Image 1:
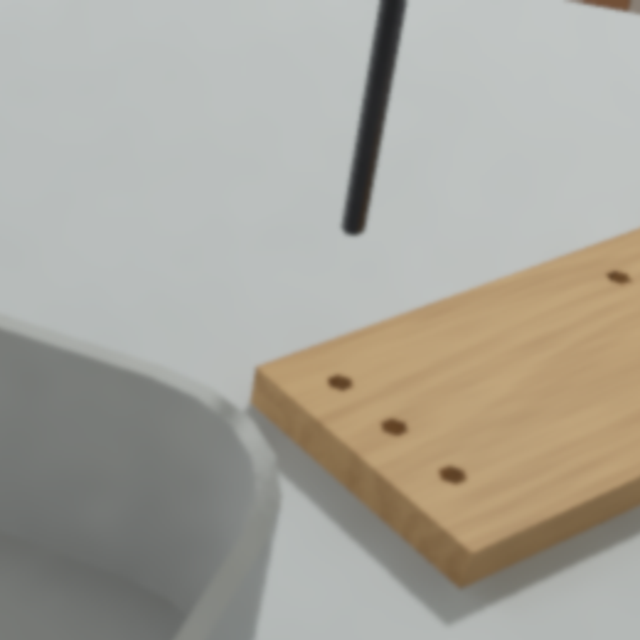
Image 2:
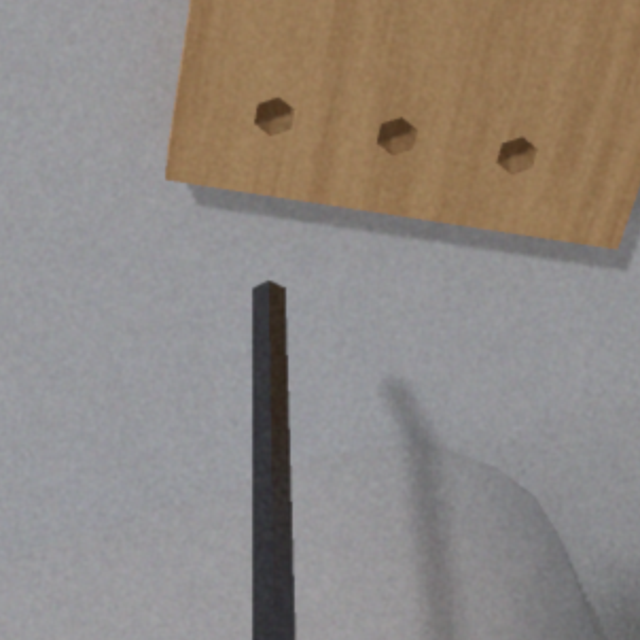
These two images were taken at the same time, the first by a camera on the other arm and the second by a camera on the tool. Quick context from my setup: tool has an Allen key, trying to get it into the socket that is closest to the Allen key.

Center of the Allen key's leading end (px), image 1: (352, 231)
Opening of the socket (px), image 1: (340, 382)
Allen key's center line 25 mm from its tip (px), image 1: (385, 45)
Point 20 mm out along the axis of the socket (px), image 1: (365, 262)
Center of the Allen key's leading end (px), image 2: (268, 294)
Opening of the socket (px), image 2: (274, 116)
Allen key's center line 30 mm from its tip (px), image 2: (272, 541)
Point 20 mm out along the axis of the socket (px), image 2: (277, 224)
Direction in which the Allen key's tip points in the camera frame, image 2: [-0.03, -0.64, 0.77]
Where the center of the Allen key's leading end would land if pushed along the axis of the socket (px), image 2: (266, 149)
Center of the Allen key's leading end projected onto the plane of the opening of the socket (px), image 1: (320, 389)

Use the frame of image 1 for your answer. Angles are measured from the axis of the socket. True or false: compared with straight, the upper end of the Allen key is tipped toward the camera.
True

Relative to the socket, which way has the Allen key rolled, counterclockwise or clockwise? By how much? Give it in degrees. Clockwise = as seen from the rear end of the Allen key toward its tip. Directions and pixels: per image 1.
Counterclockwise, 11°

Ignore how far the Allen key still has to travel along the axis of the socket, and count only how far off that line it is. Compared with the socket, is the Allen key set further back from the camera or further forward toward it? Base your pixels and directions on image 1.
Further forward

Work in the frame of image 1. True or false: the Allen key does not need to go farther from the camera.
False

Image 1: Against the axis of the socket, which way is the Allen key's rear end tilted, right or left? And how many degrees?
Left, 1°

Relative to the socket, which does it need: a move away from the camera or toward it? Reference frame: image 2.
toward

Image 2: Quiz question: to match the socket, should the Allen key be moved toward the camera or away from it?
Toward it
